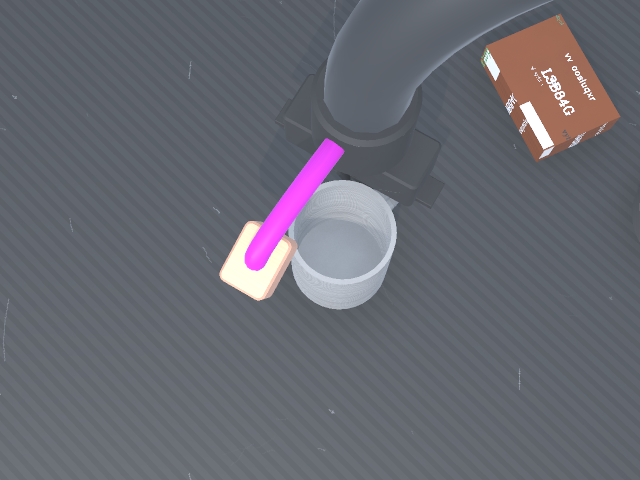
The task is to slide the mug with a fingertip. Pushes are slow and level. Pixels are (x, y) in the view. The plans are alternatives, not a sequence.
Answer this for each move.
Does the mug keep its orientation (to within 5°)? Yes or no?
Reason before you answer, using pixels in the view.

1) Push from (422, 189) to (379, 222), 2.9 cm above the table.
Center of mass: (346, 243)
Looking along the push, its line passes 0.1 cm left of the center of mass.
That leaves almost no lever to turn it.
Answer: Yes

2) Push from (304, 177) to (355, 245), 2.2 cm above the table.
Center of mass: (346, 243)
Looking along the push, its line passes 0.8 cm left of the center of mass.
Pushing on the left turns it clockwise.
Answer: No
